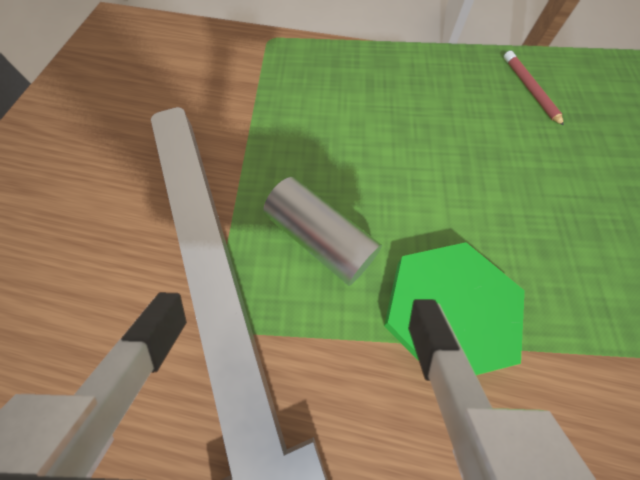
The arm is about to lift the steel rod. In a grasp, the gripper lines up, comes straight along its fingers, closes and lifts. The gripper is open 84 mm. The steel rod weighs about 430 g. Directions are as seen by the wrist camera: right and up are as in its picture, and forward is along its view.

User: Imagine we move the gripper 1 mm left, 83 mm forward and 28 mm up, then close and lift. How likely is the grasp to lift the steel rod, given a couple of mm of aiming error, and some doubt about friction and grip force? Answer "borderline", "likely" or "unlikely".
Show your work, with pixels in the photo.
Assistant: Open fingertips: [239, 235] and [371, 238]
Their height above the table: 11 mm
Way in: a finger hits the steel rod at [377, 247].
Answer: unlikely

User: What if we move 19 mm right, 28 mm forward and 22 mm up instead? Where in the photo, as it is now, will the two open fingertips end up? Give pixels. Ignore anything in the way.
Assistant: [252, 246] and [434, 250]

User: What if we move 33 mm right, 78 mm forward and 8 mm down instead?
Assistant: [292, 293] and [427, 296]

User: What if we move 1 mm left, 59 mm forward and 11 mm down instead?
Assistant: [229, 304] and [378, 308]

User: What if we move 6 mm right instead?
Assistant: [201, 308] and [427, 314]

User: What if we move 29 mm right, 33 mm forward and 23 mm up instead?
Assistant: [274, 245] and [450, 249]

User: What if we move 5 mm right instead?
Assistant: [198, 308] and [424, 314]

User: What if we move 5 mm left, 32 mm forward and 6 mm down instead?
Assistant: [204, 305] and [380, 310]
